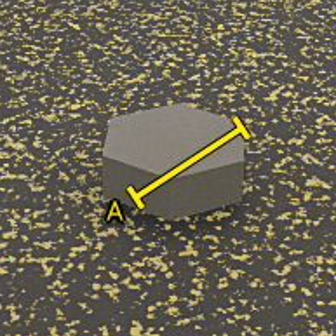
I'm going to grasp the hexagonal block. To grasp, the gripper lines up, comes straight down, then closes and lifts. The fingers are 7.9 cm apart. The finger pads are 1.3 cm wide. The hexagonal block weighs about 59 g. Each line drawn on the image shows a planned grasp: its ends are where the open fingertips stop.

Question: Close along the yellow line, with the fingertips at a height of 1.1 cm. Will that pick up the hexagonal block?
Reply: Yes.
